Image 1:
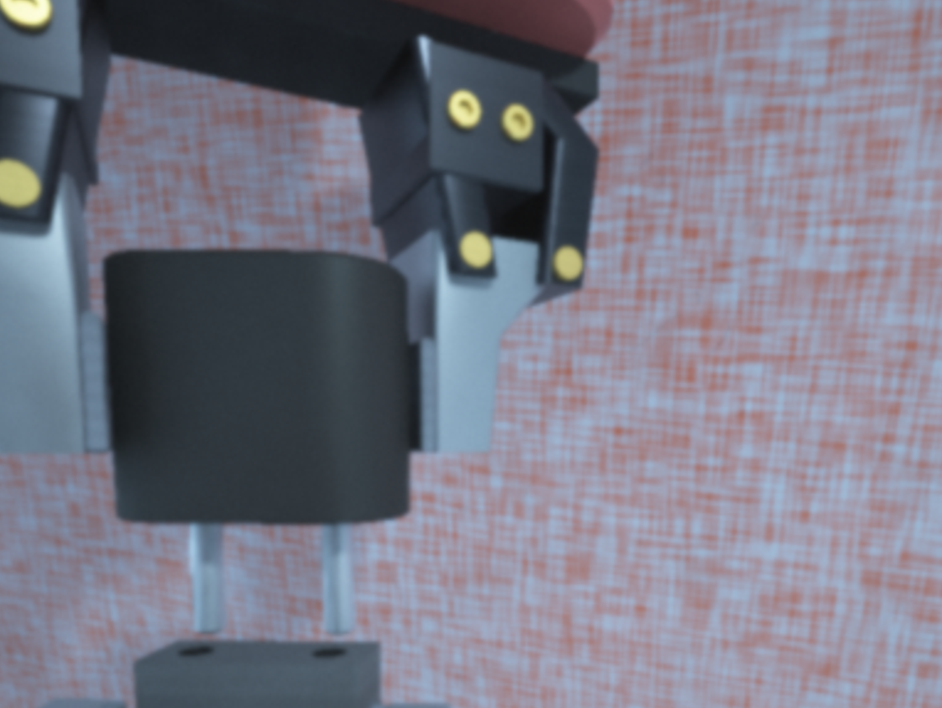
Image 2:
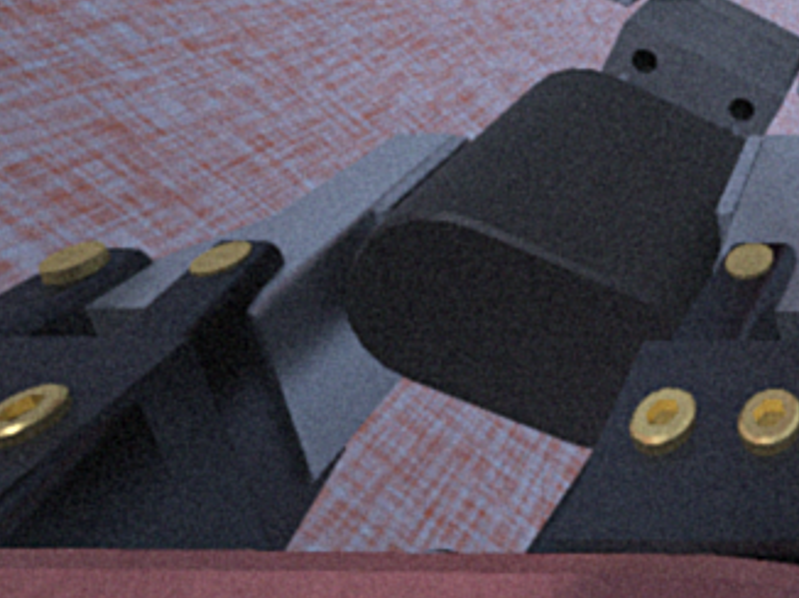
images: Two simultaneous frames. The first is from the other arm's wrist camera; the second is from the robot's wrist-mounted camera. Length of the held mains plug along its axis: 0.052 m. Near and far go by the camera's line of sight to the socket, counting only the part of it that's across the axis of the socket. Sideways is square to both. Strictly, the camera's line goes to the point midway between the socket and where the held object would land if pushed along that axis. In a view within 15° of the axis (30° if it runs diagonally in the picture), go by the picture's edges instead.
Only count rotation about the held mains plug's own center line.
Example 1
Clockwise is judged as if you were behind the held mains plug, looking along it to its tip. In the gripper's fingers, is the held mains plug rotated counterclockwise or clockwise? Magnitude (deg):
29 deg clockwise

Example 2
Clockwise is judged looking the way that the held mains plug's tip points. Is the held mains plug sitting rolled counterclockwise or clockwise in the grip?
Clockwise

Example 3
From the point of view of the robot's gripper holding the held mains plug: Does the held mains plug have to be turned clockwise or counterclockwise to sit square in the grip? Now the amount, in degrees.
29 deg counterclockwise

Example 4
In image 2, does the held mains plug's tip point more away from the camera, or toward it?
Away

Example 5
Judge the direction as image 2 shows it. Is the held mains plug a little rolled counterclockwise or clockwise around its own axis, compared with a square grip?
Clockwise
